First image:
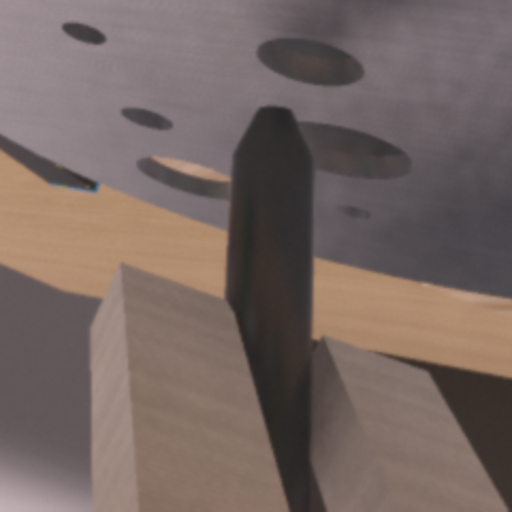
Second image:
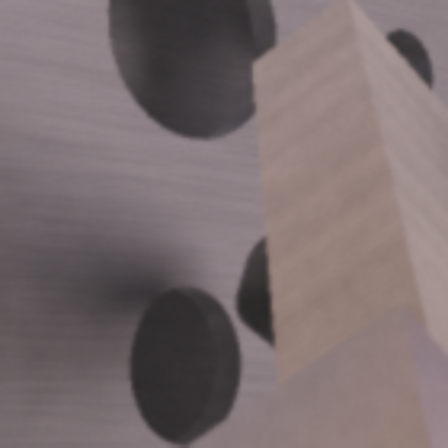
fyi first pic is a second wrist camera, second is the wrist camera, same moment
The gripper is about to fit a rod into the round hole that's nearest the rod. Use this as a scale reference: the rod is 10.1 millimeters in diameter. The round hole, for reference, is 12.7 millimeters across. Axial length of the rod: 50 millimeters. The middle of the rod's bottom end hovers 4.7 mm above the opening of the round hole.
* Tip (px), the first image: x=275, y=110
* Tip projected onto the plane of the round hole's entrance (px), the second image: x=222, y=305
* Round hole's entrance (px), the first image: x=309, y=63
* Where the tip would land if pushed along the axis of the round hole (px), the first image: x=282, y=76
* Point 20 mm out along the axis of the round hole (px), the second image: x=342, y=370

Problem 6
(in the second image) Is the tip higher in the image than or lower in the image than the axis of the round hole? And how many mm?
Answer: Higher, 4.9 mm

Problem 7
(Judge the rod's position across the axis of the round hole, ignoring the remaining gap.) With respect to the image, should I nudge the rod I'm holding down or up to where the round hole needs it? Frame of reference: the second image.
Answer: down
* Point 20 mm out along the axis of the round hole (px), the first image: x=274, y=226

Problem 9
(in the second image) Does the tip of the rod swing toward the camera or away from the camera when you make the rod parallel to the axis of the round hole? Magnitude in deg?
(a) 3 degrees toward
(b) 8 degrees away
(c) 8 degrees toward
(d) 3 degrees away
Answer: c

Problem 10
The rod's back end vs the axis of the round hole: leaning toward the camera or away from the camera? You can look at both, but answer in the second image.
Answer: Toward

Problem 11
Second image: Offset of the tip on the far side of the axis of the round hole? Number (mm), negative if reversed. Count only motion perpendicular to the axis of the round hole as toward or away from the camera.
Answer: 4.1
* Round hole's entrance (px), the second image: x=187, y=364
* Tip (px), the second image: x=255, y=304

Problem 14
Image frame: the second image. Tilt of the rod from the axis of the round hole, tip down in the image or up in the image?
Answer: Down

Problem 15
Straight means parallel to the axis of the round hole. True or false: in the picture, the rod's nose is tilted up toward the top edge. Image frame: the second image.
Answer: False

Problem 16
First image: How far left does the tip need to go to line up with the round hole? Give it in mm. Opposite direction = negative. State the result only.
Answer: -2.7

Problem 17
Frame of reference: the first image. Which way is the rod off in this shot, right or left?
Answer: It's off to the left.
